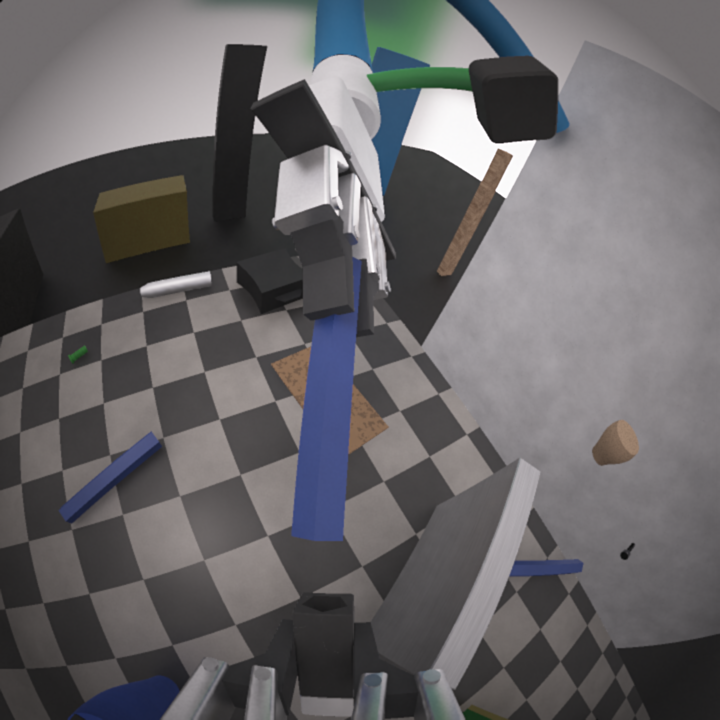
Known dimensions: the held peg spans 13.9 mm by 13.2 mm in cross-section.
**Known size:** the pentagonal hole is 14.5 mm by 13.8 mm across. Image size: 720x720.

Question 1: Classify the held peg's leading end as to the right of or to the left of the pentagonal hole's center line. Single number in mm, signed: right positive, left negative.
-1.5
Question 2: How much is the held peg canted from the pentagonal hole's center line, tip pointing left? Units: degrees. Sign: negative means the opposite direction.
+5
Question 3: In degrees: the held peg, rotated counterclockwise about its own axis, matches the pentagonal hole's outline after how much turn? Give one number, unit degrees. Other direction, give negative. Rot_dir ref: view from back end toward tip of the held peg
+1
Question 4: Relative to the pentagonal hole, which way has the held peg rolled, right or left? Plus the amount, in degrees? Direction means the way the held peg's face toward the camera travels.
Left, 1°
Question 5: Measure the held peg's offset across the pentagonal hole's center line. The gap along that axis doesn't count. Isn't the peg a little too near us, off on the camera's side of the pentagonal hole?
Yes
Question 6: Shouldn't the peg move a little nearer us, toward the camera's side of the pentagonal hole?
No
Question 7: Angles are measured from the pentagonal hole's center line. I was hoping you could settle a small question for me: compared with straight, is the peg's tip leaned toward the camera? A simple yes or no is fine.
Yes
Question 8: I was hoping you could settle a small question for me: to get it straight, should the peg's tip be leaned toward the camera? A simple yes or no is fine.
No
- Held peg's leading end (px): (318, 538)
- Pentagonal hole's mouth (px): (325, 602)
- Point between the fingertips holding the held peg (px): (341, 324)
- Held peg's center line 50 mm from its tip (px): (331, 370)
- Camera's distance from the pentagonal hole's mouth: 11.2 cm
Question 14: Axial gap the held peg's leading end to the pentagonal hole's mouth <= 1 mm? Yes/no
No
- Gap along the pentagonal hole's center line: 25.7 mm
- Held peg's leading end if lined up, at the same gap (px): (322, 529)
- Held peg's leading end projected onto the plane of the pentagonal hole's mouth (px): (320, 619)
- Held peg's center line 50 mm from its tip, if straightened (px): (318, 363)
